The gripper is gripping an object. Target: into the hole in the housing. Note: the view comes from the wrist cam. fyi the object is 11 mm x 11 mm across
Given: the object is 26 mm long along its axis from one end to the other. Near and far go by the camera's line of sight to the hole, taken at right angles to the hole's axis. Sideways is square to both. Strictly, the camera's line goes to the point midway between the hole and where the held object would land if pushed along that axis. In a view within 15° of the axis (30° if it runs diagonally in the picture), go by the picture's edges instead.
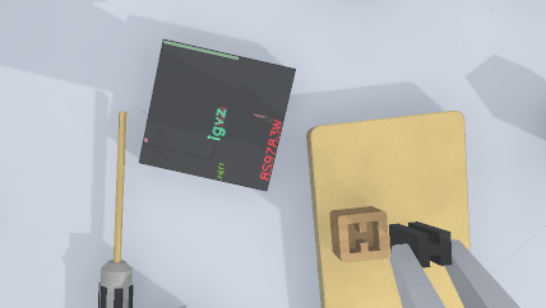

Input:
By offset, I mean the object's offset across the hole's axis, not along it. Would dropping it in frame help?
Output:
Yes
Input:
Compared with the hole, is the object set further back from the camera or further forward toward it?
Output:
Further back
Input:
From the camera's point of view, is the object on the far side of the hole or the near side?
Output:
The far side
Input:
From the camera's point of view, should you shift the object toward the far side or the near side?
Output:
The near side
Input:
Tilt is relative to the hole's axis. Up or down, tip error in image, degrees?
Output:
Down 2.1°
